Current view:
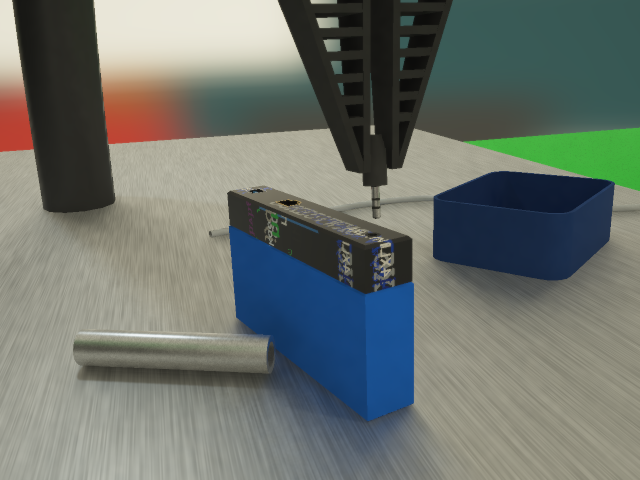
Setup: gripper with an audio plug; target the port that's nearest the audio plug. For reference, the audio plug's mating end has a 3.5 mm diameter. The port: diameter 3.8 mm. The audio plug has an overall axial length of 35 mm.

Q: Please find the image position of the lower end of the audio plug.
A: (376, 218)
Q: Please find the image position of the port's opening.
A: (372, 234)
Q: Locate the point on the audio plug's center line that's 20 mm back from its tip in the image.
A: (374, 170)
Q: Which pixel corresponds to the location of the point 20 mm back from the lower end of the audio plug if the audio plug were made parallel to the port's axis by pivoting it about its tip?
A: (376, 171)
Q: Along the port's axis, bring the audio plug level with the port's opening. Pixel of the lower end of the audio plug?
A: (376, 230)
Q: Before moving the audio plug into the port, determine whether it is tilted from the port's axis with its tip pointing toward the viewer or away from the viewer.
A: toward
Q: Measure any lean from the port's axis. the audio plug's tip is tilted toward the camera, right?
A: yes
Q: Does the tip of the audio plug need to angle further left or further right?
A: Further left
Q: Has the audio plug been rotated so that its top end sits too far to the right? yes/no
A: no
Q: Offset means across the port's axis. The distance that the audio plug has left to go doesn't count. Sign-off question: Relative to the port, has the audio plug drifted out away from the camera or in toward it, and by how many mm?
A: Out away from the camera, 6.1 mm
